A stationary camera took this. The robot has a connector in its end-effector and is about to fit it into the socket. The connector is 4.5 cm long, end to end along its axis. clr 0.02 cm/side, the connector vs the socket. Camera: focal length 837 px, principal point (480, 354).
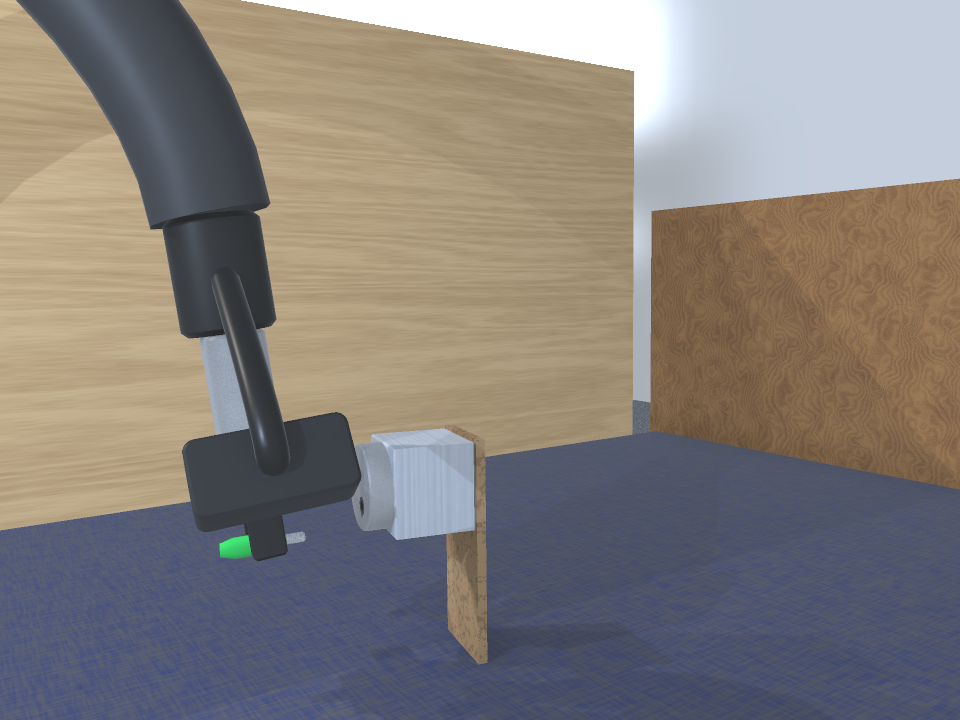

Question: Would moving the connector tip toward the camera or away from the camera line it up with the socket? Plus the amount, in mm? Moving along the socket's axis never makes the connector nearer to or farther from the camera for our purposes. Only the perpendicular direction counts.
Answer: Hard to tell from this view: probably between 3.0 mm toward and 8.0 mm away. A closer look or another angle would help.

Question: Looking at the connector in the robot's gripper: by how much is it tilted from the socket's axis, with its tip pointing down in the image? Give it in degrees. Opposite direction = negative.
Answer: -3

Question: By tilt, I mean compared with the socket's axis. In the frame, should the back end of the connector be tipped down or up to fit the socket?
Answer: up
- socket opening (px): (361, 505)
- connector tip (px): (304, 536)
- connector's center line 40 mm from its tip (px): (229, 549)
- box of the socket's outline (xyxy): [360, 500, 363, 511]
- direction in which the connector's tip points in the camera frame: [0.93, -0.09, 0.36]
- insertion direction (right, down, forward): [0.93, -0.04, 0.37]
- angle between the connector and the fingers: 86°
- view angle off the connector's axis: 82°
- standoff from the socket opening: 33.3 mm
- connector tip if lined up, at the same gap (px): (302, 512)
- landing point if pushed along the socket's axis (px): (364, 529)
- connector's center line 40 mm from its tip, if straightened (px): (229, 545)
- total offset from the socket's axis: 13.0 mm
